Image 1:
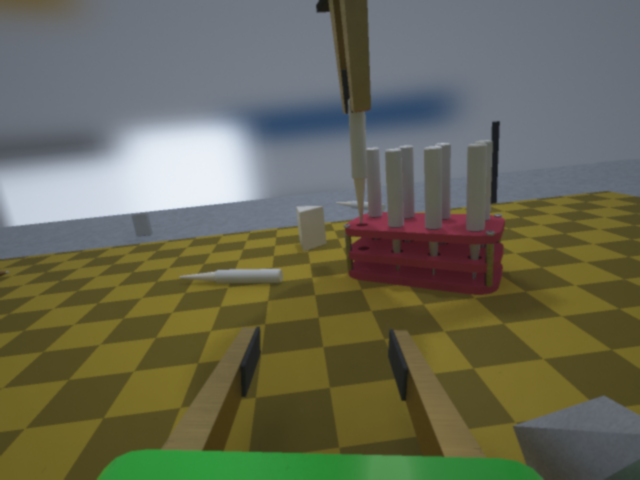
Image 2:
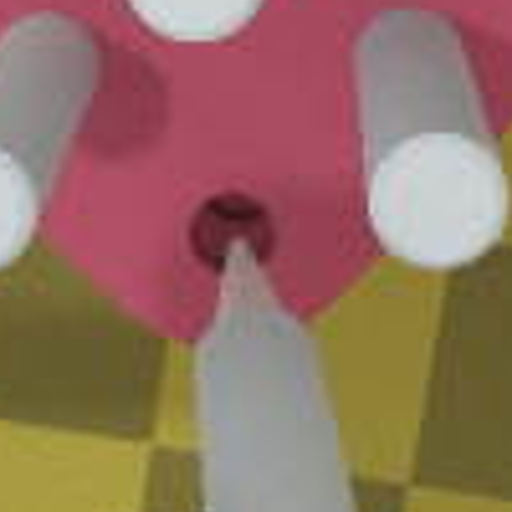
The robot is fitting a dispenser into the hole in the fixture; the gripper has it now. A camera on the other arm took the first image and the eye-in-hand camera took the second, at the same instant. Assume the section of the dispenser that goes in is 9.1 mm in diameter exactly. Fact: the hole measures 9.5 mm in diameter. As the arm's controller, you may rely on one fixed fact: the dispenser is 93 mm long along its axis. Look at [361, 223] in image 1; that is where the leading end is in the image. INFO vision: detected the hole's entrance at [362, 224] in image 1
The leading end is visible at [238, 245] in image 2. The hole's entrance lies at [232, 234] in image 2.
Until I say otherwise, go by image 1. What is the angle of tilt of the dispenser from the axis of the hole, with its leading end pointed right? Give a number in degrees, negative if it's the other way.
-1.4
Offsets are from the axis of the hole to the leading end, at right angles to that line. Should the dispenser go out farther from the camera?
Yes
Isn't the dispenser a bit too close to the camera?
Yes
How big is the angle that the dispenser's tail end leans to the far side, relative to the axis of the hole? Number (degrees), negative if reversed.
-4.4
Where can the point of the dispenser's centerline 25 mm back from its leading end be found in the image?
[360, 192]
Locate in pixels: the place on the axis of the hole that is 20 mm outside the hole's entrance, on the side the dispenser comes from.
[360, 200]
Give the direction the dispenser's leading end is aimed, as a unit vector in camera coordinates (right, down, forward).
[0.08, 0.93, 0.36]
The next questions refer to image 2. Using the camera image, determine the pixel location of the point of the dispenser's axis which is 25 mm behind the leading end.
[250, 322]
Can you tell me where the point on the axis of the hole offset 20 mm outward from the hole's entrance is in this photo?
[225, 292]
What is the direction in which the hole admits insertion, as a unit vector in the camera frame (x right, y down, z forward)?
[0.02, -0.19, 0.98]
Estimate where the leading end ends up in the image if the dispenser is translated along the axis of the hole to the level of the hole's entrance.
[239, 241]
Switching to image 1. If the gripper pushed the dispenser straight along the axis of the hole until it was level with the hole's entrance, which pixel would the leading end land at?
[361, 225]
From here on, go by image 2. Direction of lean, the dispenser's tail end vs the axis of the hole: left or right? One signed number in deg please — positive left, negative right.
-4.6
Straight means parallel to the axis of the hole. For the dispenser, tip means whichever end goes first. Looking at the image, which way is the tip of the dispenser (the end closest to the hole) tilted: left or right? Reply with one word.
left
